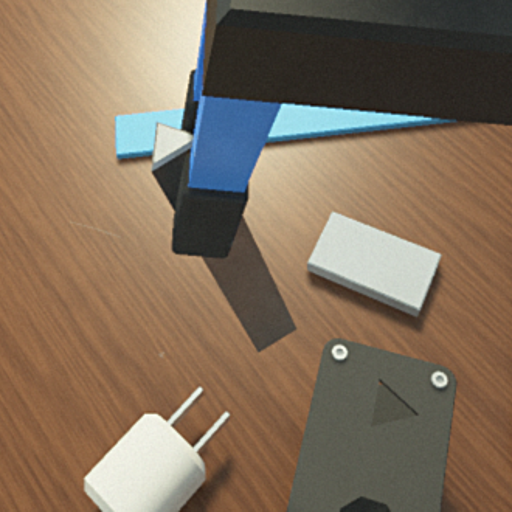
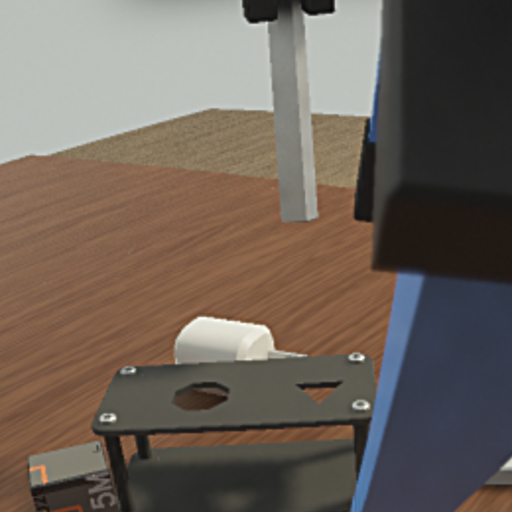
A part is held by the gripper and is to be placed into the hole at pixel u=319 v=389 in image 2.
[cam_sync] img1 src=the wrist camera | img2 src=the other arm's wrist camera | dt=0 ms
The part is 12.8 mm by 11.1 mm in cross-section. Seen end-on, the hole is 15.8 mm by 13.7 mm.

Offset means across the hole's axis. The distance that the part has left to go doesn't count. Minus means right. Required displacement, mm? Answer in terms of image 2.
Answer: -1 mm
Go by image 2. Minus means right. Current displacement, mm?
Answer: 1 mm
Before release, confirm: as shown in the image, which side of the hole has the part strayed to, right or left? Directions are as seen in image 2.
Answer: Left
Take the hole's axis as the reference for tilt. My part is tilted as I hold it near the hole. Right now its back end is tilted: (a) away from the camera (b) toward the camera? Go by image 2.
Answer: a
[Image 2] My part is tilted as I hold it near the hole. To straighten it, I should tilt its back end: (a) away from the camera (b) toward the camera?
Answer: b
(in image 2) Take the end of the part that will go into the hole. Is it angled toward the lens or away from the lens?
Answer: Toward the lens
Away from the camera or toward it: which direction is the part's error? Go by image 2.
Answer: Away from the camera.
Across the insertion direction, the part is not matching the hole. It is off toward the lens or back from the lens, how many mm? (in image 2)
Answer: Back from the lens, 38 mm.
